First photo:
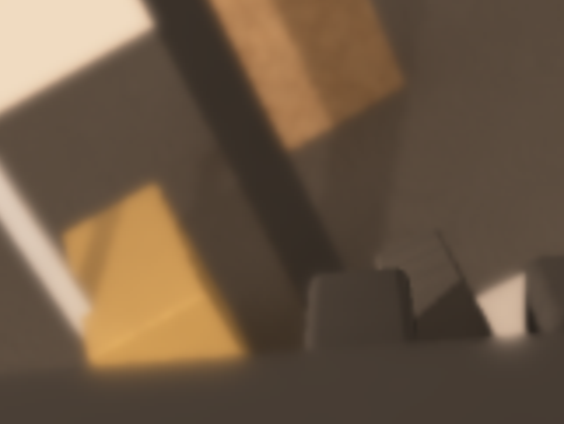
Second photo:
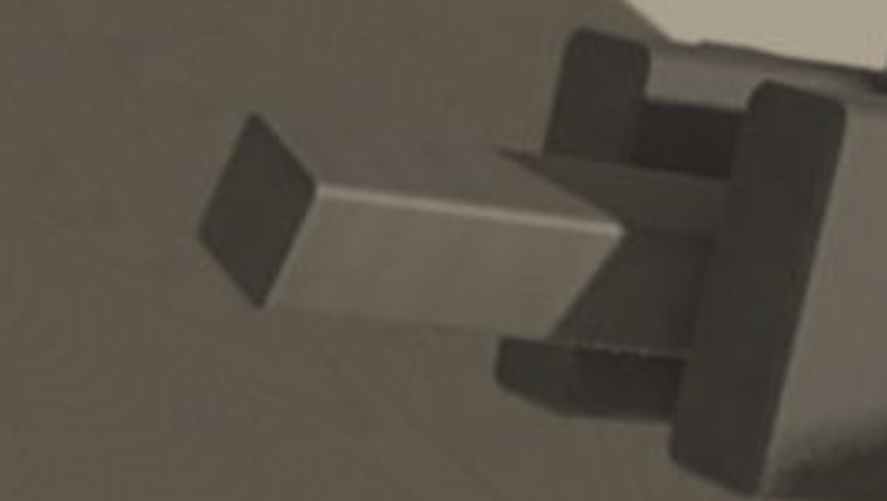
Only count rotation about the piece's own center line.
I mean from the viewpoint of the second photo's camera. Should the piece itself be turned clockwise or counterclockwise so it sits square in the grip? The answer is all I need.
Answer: Counterclockwise
